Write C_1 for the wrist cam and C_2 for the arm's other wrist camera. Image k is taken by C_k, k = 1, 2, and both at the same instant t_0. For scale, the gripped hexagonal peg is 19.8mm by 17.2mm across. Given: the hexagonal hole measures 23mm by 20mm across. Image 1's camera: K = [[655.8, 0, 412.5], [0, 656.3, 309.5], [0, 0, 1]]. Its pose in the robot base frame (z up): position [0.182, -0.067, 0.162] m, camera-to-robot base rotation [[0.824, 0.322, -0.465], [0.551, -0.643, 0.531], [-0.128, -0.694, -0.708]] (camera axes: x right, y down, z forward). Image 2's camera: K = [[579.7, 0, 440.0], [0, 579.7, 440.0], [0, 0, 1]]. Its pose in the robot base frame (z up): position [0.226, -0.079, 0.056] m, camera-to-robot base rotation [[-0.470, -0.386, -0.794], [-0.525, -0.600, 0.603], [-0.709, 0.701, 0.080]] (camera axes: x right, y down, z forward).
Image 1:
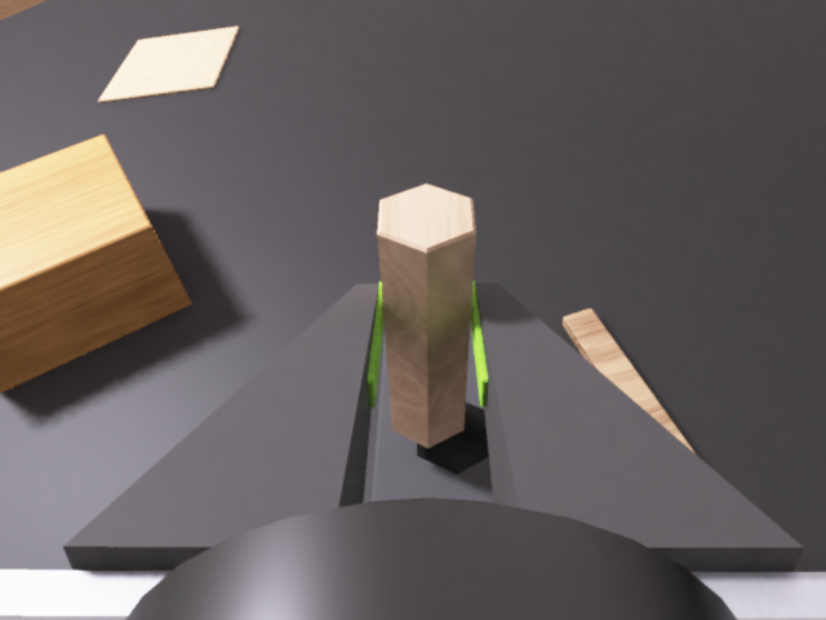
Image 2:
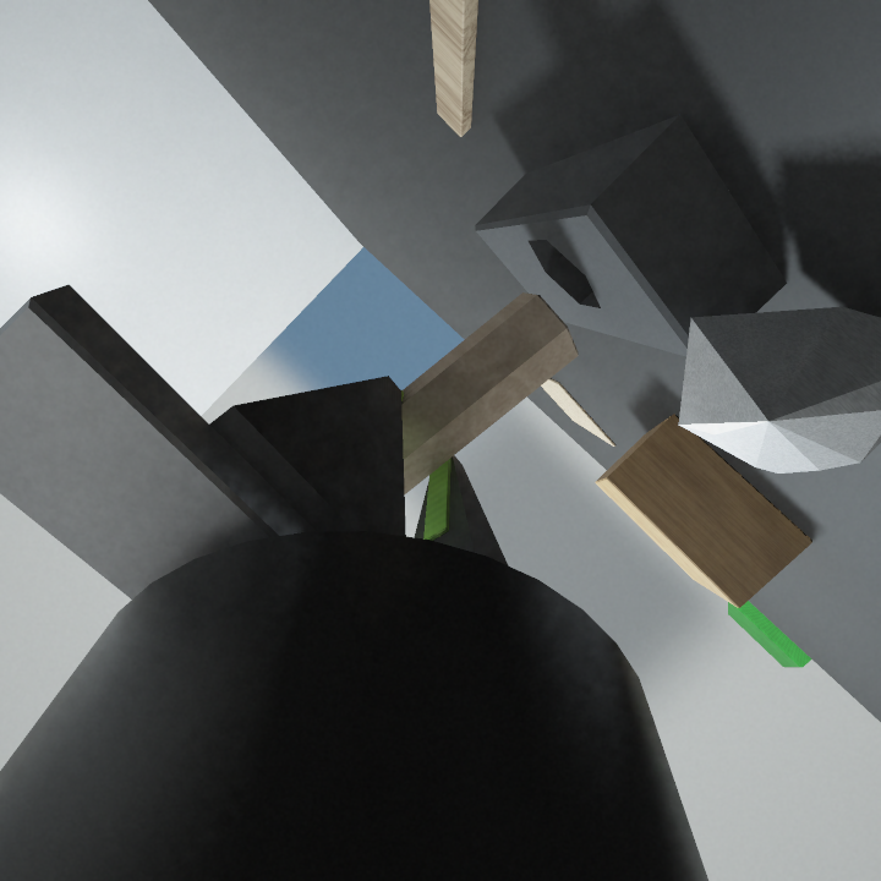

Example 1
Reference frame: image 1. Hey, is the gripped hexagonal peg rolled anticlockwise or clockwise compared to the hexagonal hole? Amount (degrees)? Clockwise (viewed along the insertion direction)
1° anticlockwise

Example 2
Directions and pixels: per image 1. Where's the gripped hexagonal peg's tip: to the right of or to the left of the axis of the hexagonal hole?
left

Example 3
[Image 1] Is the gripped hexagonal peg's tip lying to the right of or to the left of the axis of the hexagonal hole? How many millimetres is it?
6.2 mm left

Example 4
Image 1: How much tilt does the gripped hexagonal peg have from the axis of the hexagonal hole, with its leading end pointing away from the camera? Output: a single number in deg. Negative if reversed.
+1

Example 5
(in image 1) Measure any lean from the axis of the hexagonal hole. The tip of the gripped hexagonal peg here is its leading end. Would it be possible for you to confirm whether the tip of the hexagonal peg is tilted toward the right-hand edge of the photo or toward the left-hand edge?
It is tilted toward the left-hand edge.

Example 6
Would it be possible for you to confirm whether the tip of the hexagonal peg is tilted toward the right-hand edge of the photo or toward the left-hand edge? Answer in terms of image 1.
It is tilted toward the left-hand edge.

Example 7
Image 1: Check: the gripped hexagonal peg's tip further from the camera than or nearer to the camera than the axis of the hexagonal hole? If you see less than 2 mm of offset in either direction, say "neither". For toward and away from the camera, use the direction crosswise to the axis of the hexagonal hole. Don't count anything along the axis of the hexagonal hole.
neither

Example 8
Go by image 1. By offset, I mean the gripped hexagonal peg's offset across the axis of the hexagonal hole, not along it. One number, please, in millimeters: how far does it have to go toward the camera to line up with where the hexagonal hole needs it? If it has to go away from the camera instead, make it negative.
+1.1 mm
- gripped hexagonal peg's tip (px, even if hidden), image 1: (427,414)
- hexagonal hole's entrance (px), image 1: (456,434)
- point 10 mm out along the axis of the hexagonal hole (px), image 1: (452,411)
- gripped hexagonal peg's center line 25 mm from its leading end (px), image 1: (427,347)
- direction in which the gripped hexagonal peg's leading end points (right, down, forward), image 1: [0.02, 0.70, 0.72]
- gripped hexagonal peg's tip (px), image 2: (551,322)
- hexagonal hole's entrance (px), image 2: (563,274)
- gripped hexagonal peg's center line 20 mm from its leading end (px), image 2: (484,376)
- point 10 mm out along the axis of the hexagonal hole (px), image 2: (531,306)
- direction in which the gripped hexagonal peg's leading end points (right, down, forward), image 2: [0.78, -0.63, -0.04]
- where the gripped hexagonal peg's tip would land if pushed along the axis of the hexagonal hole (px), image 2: (580,294)
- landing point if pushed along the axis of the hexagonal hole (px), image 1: (431,434)

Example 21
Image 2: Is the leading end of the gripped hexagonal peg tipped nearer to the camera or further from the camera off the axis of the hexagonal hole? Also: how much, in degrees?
2° further

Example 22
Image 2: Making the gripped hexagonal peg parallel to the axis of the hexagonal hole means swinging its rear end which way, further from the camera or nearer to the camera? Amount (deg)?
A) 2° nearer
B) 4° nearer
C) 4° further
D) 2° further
D

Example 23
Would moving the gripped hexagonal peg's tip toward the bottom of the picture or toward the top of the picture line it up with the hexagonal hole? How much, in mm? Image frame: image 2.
5.9 mm up

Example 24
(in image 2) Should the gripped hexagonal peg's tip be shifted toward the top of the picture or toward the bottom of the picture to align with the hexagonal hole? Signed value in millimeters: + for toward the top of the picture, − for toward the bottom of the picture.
+5.9
